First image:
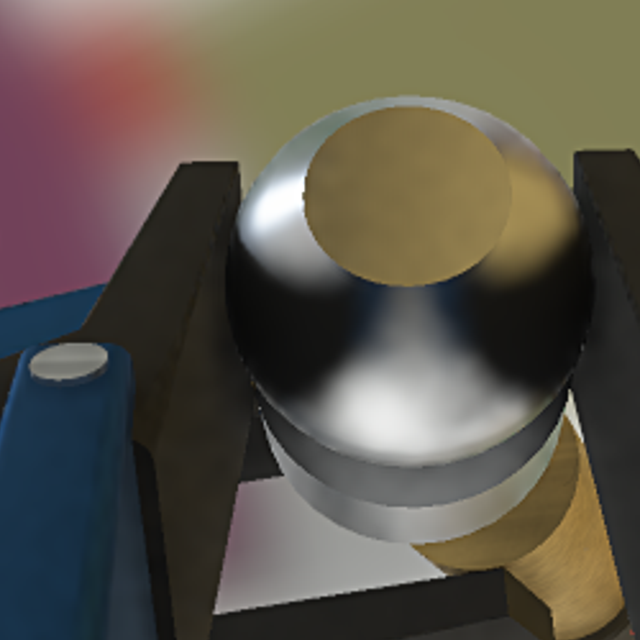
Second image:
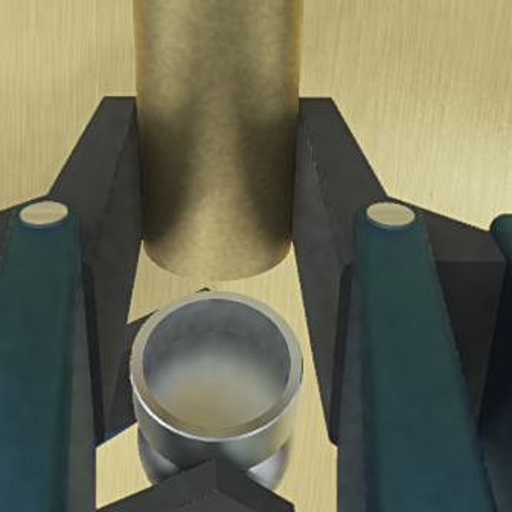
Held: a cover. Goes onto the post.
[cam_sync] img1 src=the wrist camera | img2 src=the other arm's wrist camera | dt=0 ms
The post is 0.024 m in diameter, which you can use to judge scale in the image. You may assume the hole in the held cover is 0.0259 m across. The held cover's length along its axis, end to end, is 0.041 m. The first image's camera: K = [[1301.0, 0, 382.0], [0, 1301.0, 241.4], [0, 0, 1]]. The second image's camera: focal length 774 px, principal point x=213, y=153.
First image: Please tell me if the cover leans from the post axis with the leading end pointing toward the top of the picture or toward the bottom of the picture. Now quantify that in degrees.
down, 1°
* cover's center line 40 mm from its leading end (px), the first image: x=407, y=196
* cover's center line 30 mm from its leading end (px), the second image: x=215, y=444
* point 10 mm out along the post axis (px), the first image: x=454, y=439

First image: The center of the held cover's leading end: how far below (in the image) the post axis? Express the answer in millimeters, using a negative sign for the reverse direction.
0.0
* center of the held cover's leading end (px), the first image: x=412, y=397
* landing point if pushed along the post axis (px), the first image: x=473, y=467
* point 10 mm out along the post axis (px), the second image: x=216, y=290
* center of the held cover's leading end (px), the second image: x=216, y=358
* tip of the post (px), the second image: x=216, y=238
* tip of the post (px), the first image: x=477, y=466
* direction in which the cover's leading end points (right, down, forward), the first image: [0.03, 0.48, 0.88]
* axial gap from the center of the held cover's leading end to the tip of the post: 24.0 mm
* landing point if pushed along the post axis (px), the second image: x=217, y=240
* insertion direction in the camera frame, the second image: [0.00, -0.91, -0.42]

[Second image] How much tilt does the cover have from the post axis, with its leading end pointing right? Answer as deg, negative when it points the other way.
0
